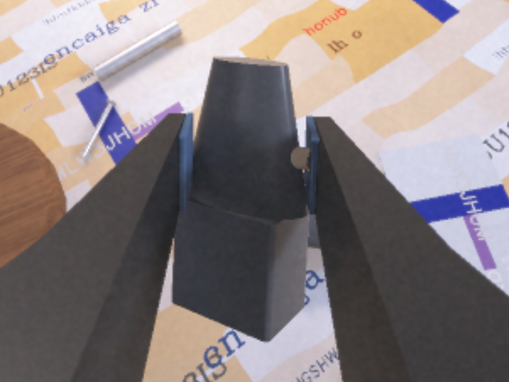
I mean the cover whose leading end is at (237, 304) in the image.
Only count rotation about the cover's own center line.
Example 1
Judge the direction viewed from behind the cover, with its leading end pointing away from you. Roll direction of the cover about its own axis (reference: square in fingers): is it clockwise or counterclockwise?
clockwise
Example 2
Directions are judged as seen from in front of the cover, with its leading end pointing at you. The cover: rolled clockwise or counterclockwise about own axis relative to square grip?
counterclockwise
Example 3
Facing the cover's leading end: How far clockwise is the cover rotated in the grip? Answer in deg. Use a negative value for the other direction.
-32
